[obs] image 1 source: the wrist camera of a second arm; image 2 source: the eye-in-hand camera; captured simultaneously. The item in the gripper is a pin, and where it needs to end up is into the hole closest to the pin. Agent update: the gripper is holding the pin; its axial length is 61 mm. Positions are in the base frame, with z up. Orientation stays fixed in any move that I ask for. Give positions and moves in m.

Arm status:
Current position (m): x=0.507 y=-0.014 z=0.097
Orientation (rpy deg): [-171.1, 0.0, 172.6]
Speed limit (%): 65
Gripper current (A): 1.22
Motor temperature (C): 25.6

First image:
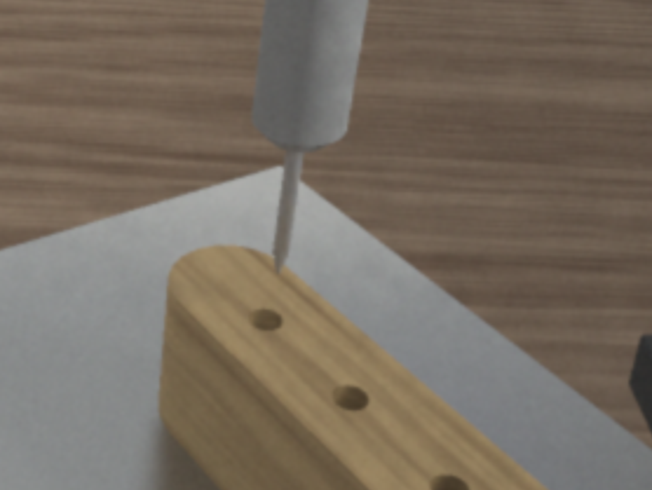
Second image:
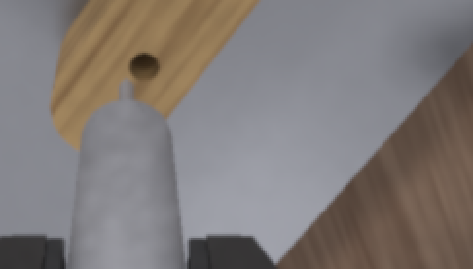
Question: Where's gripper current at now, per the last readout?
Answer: 1.22 A
